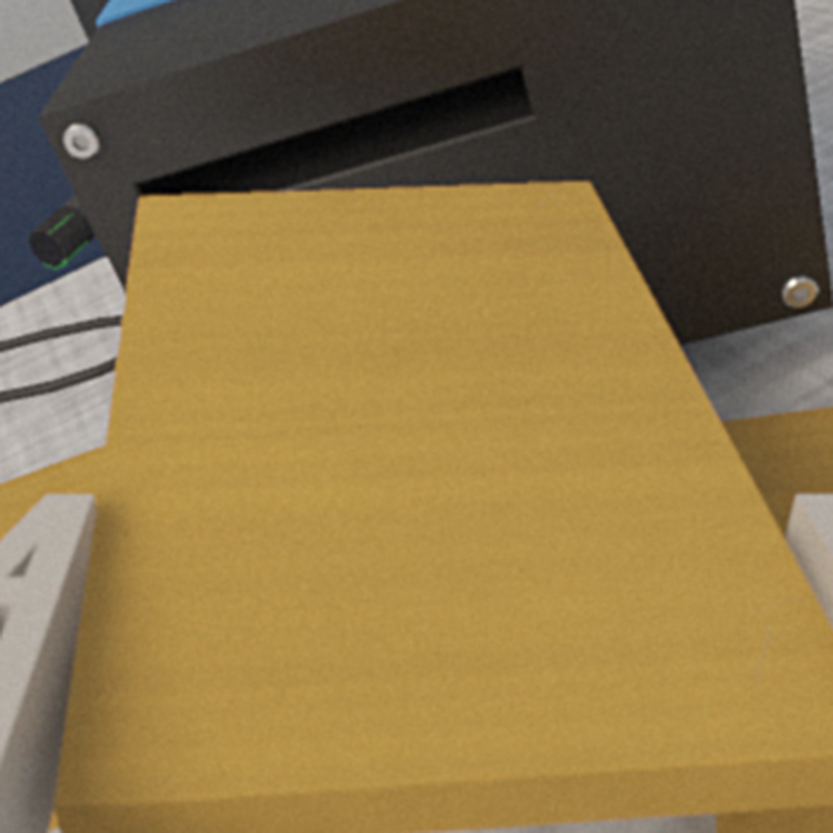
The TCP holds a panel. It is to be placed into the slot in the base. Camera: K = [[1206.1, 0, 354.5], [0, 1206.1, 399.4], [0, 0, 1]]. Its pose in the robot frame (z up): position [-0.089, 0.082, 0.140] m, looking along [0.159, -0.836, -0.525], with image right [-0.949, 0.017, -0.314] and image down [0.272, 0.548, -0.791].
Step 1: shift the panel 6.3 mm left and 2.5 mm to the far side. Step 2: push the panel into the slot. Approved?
No. Tilt the panel's rear end 7 degrees left, pivoting on its tip. Roll it 18 degrees counterclockwise, as seen from its rear end. Then make that move, and push it straight in.
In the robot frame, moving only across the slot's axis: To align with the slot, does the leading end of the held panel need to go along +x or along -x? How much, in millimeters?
6.8 mm +x
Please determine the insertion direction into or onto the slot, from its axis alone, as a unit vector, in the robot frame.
[-0.05, -1.00, 0.00]
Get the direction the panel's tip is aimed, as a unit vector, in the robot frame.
[0.05, -1.00, 0.06]
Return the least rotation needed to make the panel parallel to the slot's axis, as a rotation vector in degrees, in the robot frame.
[4, 0, -6]
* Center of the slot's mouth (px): (330, 151)
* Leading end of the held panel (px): (366, 209)
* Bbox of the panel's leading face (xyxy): [139, 181, 588, 238]
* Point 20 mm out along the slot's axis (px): (323, 204)
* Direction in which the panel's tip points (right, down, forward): [-0.08, -0.58, 0.81]
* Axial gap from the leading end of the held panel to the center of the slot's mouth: 25.6 mm
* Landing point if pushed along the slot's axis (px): (370, 141)
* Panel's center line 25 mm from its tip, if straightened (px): (361, 295)
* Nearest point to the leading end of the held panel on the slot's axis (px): (321, 221)
